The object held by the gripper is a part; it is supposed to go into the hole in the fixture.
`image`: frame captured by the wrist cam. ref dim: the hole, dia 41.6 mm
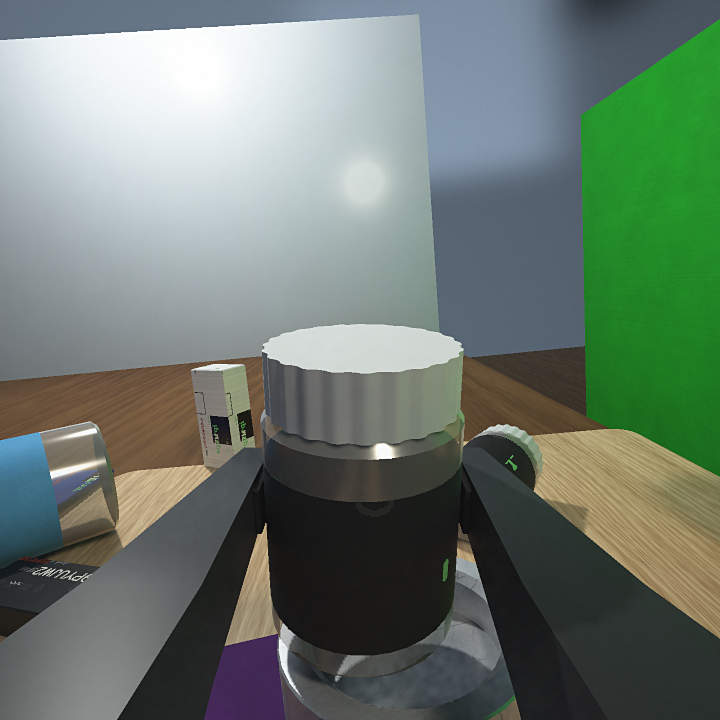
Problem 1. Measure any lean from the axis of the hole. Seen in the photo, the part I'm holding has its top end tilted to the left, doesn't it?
No
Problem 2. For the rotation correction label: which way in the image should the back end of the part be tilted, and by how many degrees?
Left, 5°
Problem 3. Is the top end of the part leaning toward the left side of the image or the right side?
Right side
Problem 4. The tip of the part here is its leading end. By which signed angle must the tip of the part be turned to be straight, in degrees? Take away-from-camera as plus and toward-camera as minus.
-7°
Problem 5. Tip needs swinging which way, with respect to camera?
Toward the camera.
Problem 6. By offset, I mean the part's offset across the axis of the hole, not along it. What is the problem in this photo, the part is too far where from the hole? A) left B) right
A
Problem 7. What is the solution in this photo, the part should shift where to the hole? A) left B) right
B
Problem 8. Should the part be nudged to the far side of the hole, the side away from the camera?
No
